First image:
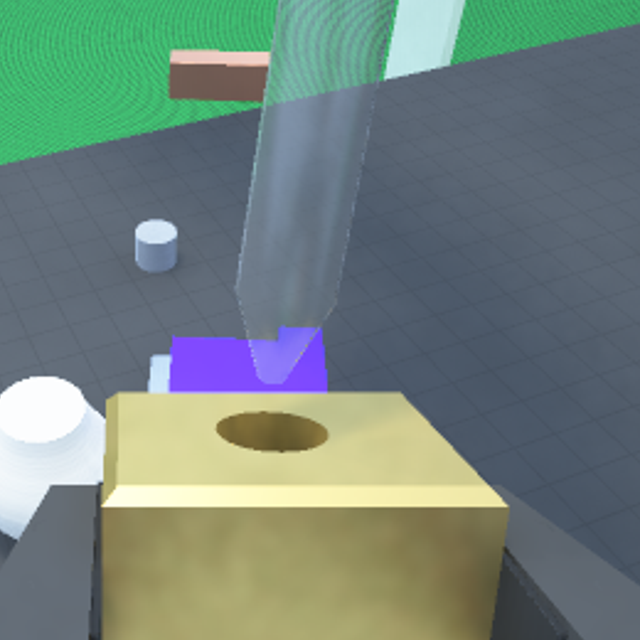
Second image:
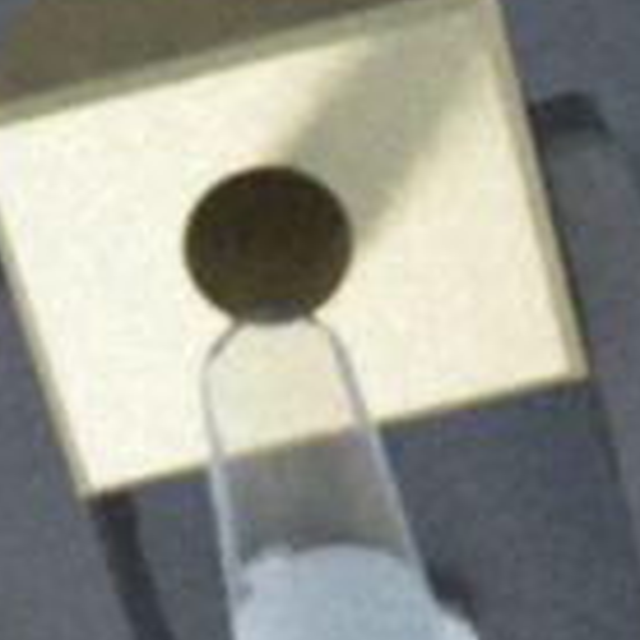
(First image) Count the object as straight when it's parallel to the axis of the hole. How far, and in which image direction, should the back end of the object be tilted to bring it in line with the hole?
6.1° to the left
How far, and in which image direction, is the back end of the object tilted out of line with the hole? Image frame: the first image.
6.1° to the right
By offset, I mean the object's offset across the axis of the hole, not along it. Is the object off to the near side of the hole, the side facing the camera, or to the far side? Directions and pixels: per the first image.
near
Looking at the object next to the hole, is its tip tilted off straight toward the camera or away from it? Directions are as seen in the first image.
Its tip is tilted off away from the camera.
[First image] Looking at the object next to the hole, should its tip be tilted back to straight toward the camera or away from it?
Its tip should be tilted back toward the camera.
